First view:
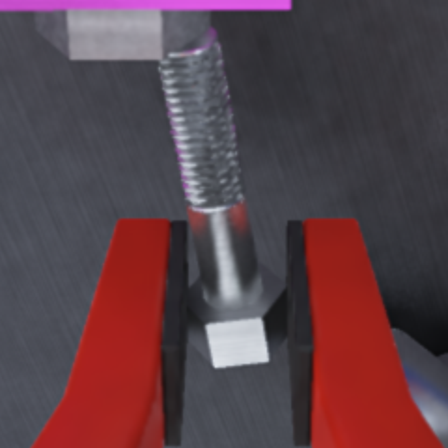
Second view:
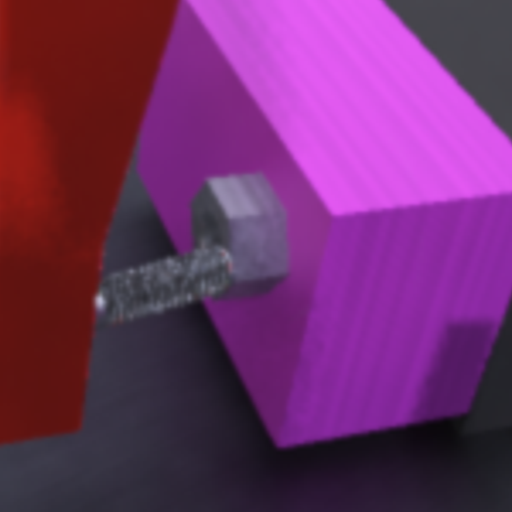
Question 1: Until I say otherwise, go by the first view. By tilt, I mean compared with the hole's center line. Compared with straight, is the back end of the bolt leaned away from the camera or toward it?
Away from the camera
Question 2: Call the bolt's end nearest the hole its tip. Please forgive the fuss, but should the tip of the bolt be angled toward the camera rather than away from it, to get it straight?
No
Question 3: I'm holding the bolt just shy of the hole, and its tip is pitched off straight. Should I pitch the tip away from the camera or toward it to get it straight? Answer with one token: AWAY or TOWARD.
AWAY
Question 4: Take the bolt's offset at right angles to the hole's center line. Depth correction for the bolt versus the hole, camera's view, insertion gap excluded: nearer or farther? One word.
farther
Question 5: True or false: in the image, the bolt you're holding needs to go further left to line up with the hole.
True
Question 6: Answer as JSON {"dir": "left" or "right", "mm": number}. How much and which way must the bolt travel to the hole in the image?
{"dir": "left", "mm": 6}
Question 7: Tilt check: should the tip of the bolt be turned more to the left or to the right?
right
